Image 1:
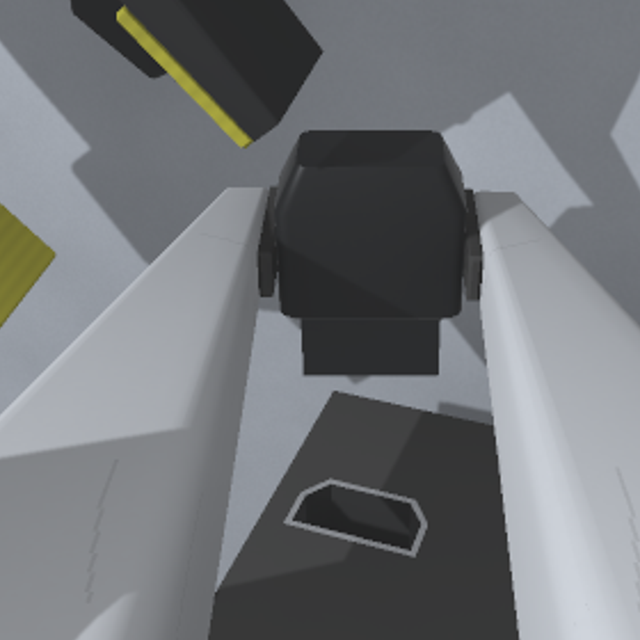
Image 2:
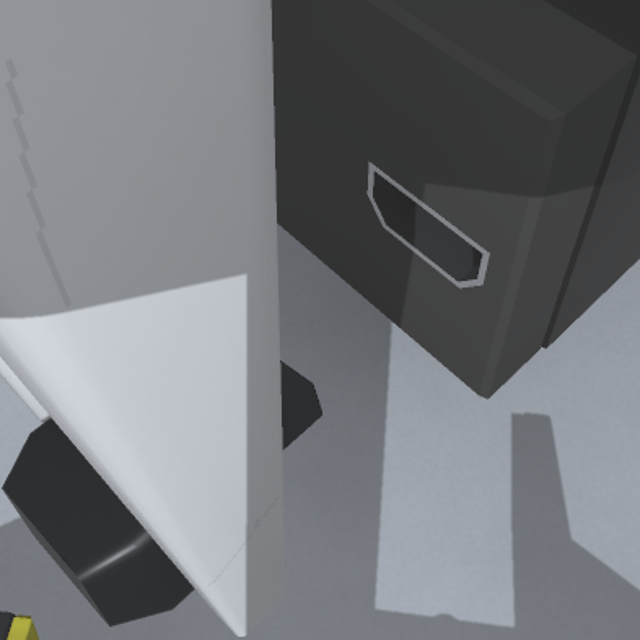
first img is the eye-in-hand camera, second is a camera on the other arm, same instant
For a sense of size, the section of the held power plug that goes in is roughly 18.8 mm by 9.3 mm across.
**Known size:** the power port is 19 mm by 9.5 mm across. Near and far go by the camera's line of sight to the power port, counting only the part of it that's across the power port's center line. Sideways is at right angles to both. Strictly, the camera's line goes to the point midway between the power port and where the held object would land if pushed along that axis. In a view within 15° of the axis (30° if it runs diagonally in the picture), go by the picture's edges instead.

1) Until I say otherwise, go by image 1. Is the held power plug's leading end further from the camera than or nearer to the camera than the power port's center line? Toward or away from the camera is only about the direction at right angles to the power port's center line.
Further
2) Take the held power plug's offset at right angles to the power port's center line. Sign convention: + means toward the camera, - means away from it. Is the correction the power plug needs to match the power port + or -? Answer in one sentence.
The correction is +.
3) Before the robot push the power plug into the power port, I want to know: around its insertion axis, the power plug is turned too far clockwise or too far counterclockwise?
Too far counterclockwise
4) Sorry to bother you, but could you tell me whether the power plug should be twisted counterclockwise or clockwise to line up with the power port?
Clockwise
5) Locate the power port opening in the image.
[360, 514]
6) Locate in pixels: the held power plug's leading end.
[371, 357]
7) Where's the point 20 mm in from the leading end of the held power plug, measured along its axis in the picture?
[370, 236]
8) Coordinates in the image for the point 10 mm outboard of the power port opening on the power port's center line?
[360, 465]
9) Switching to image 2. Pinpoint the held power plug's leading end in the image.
[272, 372]
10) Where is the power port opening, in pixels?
[423, 232]
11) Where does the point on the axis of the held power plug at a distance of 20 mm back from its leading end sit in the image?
[145, 478]
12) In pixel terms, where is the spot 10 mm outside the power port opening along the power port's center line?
[371, 275]
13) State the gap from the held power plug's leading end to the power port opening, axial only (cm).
2.73
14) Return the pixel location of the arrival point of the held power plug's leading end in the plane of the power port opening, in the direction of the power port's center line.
[421, 249]
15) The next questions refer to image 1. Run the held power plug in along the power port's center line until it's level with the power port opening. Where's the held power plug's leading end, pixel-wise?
[369, 496]
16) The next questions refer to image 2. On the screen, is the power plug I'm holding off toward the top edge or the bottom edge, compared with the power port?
bottom
